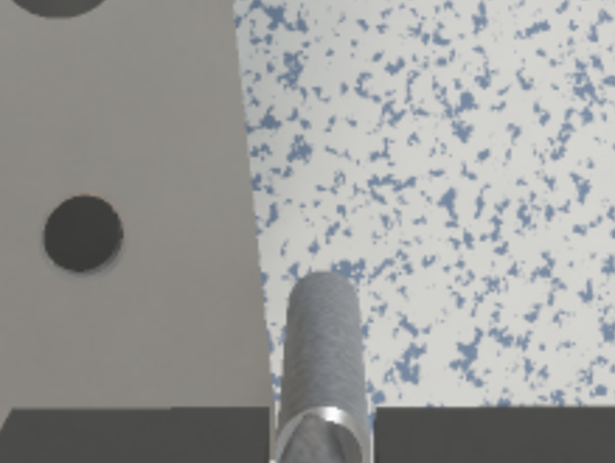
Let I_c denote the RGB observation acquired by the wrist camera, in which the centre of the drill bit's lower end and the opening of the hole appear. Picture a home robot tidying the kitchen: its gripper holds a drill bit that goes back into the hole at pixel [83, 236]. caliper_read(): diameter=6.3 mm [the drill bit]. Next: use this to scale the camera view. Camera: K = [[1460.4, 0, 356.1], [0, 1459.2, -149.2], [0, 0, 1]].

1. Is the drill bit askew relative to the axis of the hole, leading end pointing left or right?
Right
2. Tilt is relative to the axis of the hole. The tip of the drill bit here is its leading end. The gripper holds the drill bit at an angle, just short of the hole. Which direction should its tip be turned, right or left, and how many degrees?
Left, 12 degrees
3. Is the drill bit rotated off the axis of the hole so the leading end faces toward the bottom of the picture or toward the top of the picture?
Up
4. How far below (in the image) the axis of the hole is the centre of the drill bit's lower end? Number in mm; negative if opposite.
6.0
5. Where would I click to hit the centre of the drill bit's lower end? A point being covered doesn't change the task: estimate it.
(323, 304)
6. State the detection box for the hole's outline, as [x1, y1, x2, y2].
[43, 195, 123, 276]
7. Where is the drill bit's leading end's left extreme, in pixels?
(294, 303)
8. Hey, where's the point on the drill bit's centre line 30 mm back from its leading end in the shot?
(323, 443)
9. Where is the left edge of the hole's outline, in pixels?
(43, 236)
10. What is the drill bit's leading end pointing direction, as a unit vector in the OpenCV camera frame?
[-0.02, 0.00, 1.00]
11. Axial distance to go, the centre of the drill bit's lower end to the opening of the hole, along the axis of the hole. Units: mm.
Hard to tell when looking along the axis: roughly 0 to 10 mm. A side view would settle it.
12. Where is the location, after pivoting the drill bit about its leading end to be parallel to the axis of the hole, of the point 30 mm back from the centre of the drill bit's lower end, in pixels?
(415, 355)
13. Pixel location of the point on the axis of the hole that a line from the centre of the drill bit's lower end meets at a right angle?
(85, 237)
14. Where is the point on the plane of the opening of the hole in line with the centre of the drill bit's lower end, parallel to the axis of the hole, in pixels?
(318, 301)
